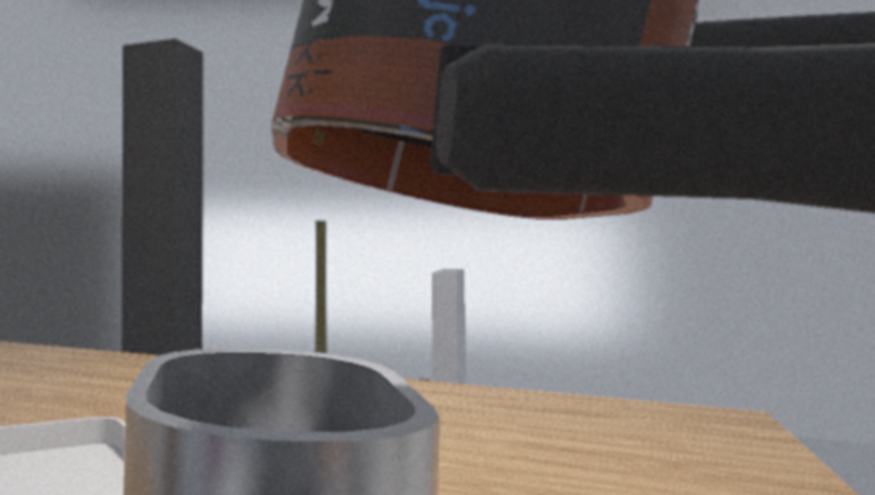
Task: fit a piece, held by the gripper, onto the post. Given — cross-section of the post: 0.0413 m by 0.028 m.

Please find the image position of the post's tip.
(273, 382)
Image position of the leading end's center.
(428, 178)
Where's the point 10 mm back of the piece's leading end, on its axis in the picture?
(452, 84)
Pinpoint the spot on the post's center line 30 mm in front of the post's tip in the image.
(281, 89)
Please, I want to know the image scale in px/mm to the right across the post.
9.8
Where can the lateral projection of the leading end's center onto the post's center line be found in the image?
(279, 174)
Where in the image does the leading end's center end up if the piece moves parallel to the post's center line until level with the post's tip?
(424, 387)
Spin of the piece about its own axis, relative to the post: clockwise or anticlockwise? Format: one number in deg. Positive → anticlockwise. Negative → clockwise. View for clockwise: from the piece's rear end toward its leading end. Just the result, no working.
-4.2
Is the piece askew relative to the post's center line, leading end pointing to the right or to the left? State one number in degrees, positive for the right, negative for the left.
-12.7
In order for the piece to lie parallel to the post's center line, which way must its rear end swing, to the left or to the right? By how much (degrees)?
12.7° left
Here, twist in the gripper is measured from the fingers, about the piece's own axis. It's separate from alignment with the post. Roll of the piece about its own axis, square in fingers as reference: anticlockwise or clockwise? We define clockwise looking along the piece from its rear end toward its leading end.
Clockwise
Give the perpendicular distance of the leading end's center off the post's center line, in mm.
15
